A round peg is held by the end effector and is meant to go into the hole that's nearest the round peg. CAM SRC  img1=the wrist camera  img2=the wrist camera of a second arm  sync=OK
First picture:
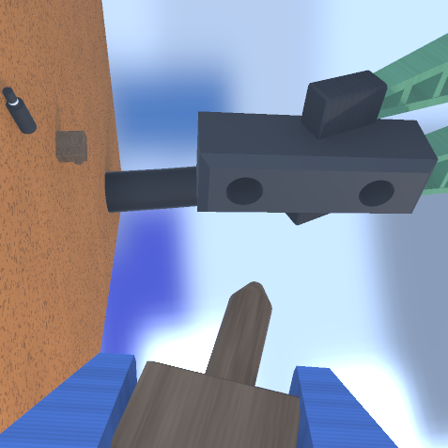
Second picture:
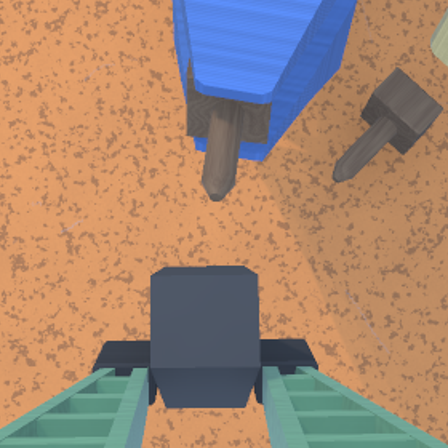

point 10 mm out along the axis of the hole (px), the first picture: (248, 227)
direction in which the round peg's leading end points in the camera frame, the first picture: [0.19, -0.60, 0.78]
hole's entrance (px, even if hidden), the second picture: (204, 321)

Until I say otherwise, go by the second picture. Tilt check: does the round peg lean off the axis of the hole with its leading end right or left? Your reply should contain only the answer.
left

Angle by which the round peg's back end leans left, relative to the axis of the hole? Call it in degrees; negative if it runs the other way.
-7
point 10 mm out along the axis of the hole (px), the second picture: (204, 272)
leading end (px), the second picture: (215, 197)
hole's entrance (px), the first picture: (244, 191)

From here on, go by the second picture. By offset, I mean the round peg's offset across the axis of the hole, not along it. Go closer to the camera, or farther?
Closer.

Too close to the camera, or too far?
Too far.

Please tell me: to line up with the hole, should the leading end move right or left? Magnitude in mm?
3 mm left

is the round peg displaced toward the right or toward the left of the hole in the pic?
toward the right
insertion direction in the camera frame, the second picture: [0.01, 0.98, -0.20]
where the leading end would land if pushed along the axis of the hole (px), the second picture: (217, 321)
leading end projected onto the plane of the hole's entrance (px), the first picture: (242, 182)
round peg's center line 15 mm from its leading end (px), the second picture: (223, 142)

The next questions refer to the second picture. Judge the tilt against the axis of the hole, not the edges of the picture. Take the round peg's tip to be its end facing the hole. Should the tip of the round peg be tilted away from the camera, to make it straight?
Yes

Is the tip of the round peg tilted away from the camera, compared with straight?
No
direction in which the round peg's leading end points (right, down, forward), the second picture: [-0.12, 0.86, -0.49]
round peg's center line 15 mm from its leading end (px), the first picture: (234, 362)
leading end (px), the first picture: (255, 287)

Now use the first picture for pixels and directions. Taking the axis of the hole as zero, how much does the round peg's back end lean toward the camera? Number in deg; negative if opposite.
11

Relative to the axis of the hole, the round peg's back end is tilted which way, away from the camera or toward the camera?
toward
